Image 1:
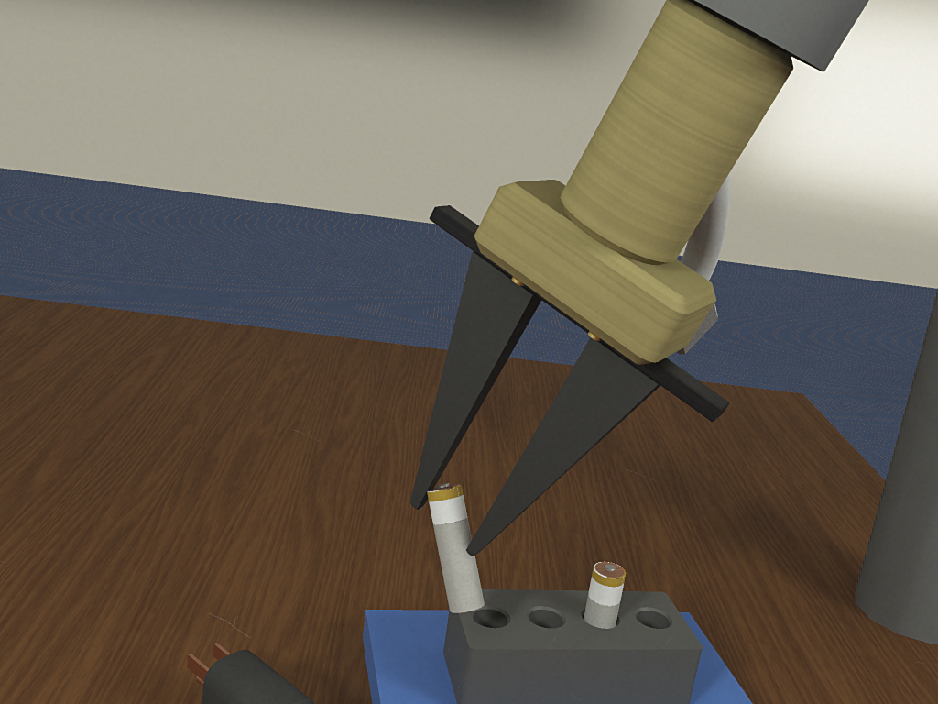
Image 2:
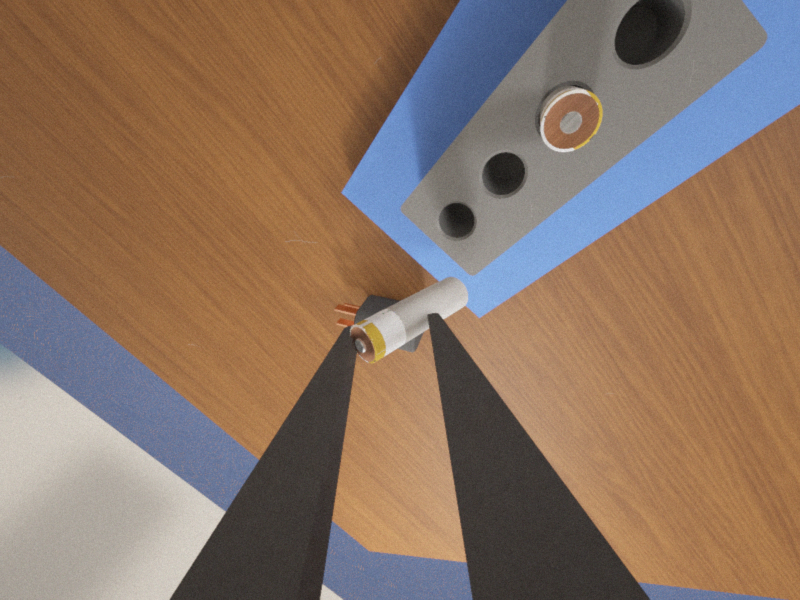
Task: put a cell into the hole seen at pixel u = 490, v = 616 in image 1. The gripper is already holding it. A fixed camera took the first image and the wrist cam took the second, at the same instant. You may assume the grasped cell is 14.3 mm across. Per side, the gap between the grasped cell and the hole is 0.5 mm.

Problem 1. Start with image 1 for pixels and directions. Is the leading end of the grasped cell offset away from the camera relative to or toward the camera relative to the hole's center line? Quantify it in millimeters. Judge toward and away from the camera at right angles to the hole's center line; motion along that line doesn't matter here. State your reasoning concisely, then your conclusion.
Image 1: tip at (467,608), hole at (490,616)
Image 2: tip at (454,292), hole at (455,221)
Let g be the gap along the axis, d the offset away from image 1's camera, and s the offset to the right in image 1
s ≈ -10.2 mm
In image 1 it looks 1.5 mm out along the axis: 0.85 g + 0.53 d + 0.01 s = 1.5
In image 2 it looks 14.0 mm across the axis (right is positive): -0.85 d + 0.53 s = 14.0
Solving: g = 16.1 mm, d = -22.8 mm
Answer: 22.8 mm toward
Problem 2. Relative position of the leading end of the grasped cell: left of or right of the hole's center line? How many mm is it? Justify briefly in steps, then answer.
Tip at (467,608), hole at (490,616)
Gap along the axis ≈ 16.1 mm
Pushed straight in, it lands at (462,642)
Its miss has a component of 24.2 px left
Scale that way ≈ 2.37 px/mm
Offset = 24.2 / 2.37 = 10.2 mm
Answer: 10.2 mm left
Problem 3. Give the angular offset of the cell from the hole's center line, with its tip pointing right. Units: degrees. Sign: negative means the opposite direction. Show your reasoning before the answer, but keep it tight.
Tip at (467,608)
50 mm back along its center line: (443,487)
If it were straight, that would be at (483,497)
The difference has a component of 42.3 px left
At about 2.5 px/mm, that's 42.3 / 2.5 = 16.9 mm
Its tail end leans asin(16.9 / 50) = 20° that way, so its tip points right
Answer: +20
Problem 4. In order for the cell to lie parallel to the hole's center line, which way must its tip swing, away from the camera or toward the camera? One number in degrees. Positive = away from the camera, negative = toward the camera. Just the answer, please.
+18
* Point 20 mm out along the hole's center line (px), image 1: (497,575)
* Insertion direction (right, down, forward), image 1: [-0.13, 0.95, 0.30]
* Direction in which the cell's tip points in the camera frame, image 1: [0.19, 0.98, -0.03]
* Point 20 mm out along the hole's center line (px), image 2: (445,240)
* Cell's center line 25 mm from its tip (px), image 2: (413,315)
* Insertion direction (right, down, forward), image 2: [0.34, -0.55, 0.76]
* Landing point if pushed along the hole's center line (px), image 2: (461,274)
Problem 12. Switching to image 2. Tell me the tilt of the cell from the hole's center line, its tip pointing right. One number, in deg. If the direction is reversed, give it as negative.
+26
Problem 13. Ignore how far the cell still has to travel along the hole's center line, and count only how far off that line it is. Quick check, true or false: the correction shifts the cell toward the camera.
True
